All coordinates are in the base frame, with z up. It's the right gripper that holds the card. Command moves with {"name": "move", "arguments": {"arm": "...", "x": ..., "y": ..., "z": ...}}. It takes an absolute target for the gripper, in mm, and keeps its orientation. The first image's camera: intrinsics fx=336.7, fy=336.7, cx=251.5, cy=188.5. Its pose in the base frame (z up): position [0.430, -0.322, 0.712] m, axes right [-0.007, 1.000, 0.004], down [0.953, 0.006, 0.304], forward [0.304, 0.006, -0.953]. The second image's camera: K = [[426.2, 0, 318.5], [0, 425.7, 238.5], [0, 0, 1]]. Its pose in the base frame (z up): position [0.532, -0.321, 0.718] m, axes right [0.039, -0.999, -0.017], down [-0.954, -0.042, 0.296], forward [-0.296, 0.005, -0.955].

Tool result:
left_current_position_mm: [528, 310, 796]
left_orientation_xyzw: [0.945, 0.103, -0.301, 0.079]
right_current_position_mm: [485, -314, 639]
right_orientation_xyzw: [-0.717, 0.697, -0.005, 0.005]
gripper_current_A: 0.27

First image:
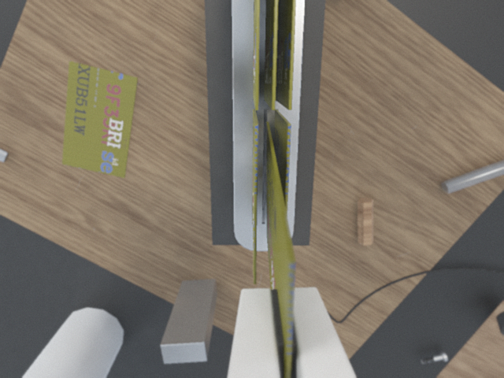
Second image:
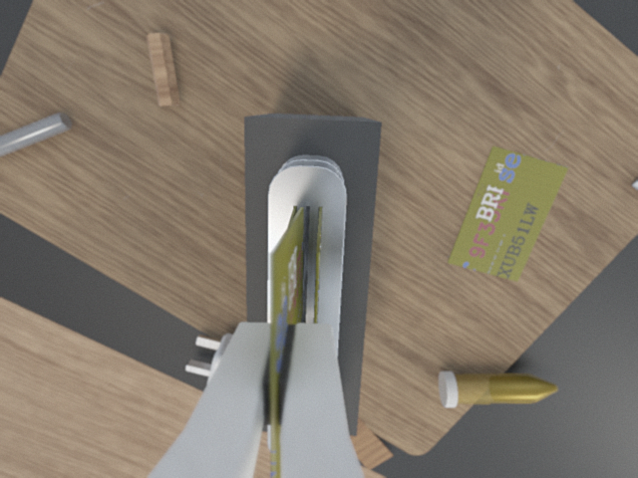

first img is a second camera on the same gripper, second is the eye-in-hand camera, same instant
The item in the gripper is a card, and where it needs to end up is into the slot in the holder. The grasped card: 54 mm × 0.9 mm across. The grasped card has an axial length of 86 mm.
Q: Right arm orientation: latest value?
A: [-0.717, 0.697, -0.005, 0.005]
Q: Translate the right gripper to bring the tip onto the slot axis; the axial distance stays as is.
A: {"name": "move", "arguments": {"arm": "right", "x": 482, "y": -315, "z": 639}}
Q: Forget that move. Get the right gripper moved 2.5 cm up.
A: {"name": "move", "arguments": {"arm": "right", "x": 485, "y": -314, "z": 664}}
